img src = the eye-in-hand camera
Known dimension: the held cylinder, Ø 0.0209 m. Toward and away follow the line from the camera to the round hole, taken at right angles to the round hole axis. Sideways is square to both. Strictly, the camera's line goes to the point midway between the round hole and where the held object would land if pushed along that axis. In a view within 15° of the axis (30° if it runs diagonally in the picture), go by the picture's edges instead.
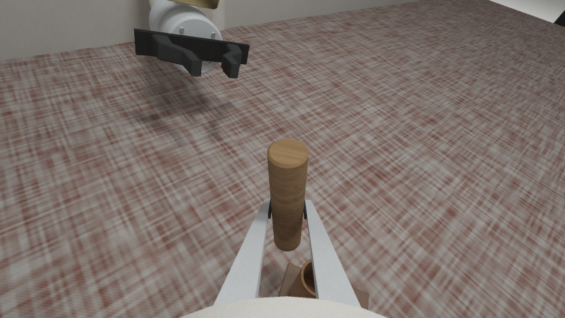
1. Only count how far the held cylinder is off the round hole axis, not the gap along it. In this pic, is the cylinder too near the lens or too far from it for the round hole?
Too far
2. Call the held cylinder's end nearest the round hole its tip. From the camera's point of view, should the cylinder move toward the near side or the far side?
Toward the near side.
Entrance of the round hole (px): (319, 276)
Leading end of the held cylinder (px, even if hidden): (287, 239)
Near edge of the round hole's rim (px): (312, 290)
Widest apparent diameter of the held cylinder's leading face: 23 px
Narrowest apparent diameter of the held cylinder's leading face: 22 px
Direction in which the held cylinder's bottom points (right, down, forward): [0.01, 0.68, 0.74]
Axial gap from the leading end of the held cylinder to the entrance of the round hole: 9.4 mm
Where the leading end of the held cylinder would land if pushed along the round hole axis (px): (285, 244)
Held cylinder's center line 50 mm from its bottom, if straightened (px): (300, 204)
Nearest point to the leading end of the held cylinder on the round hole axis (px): (322, 271)
